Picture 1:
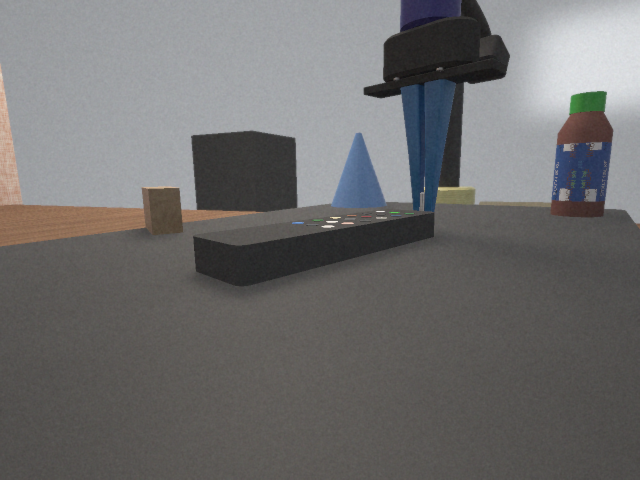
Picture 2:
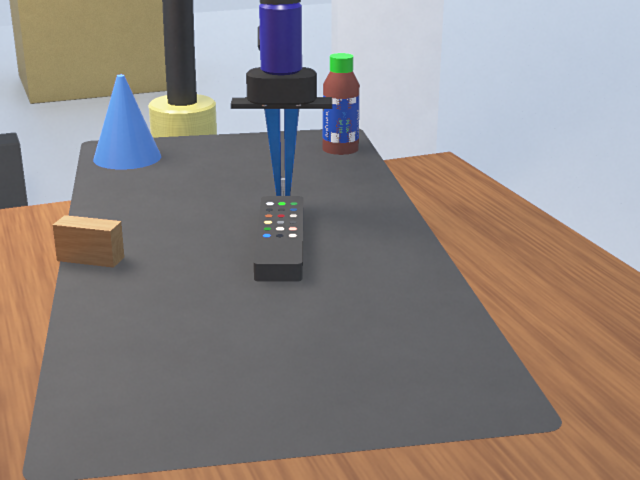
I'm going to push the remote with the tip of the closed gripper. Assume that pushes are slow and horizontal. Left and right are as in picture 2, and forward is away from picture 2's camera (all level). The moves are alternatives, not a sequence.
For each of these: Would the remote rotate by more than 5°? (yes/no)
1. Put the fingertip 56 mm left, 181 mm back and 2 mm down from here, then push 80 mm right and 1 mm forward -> yes
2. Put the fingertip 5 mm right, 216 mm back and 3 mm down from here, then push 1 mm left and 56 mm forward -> no
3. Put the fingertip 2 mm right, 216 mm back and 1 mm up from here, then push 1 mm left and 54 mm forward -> no
